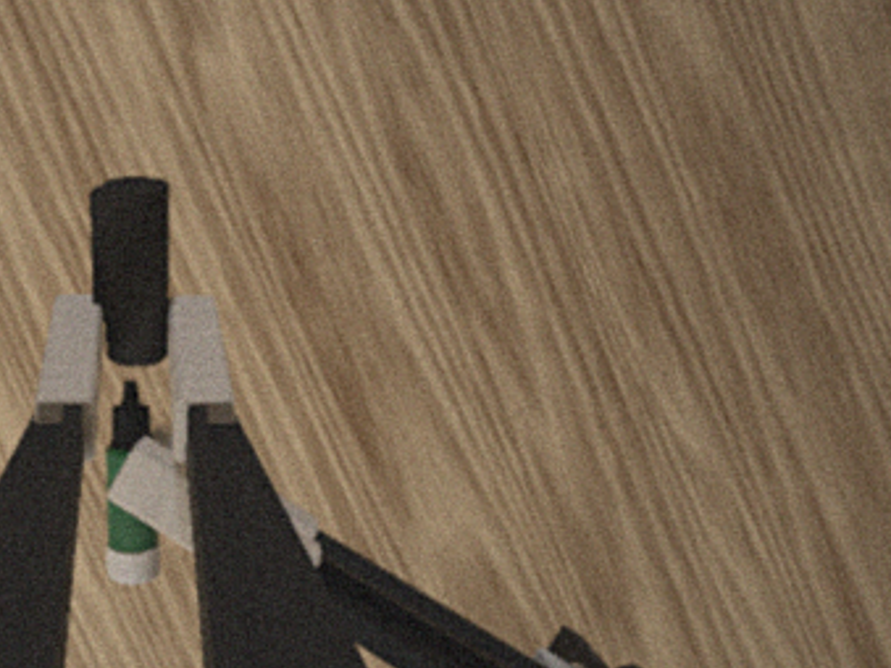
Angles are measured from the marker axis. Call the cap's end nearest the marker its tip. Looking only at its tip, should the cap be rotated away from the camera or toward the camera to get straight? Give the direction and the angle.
Toward the camera, 16°
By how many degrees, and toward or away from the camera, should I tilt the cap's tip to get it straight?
16 degrees, toward the camera.
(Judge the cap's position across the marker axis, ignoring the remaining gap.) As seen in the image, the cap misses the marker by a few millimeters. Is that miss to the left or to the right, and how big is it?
To the right, 1.5 mm
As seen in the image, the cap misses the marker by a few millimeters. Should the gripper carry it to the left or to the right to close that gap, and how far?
To the left, 1.5 mm
